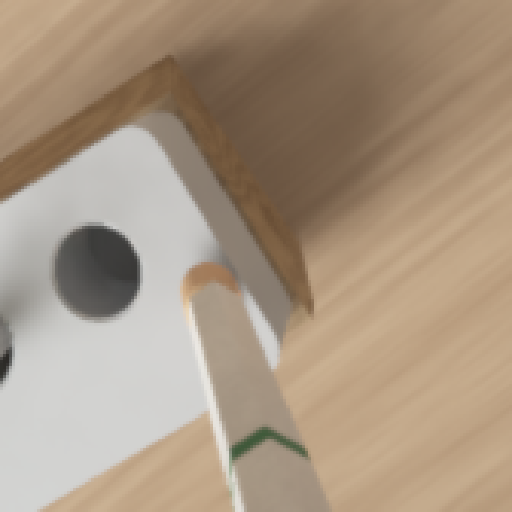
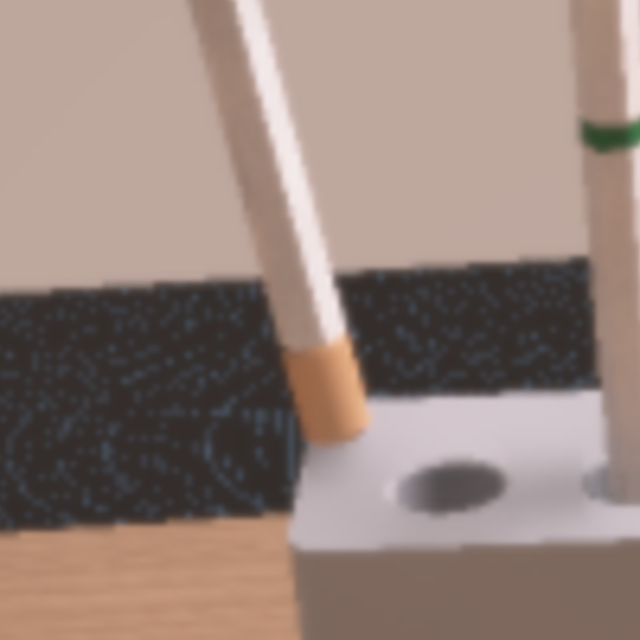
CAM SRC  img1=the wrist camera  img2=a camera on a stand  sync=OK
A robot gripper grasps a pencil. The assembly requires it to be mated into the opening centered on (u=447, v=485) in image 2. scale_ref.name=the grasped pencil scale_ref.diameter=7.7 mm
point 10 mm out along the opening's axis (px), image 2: (439, 406)
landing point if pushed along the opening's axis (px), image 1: (210, 286)
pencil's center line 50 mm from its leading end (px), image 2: (229, 21)

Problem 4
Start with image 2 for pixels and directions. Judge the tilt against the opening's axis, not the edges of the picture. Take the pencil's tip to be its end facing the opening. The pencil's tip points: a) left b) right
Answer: b

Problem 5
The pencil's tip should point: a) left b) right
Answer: a

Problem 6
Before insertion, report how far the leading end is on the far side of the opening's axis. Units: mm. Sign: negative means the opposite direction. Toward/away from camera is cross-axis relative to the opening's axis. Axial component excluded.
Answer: 11

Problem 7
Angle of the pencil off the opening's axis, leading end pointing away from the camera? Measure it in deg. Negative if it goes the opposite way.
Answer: -8

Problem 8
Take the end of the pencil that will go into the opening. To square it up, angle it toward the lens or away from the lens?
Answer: Away from the lens
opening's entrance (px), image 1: (97, 271)
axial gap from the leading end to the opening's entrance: 2 mm
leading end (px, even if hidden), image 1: (208, 289)
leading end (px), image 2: (339, 436)
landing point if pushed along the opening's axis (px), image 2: (341, 453)
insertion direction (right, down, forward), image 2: [0.05, 0.86, 0.52]

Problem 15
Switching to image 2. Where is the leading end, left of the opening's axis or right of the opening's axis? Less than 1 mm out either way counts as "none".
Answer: left

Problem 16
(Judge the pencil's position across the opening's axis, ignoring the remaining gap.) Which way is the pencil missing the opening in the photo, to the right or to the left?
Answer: It's missing it to the left.
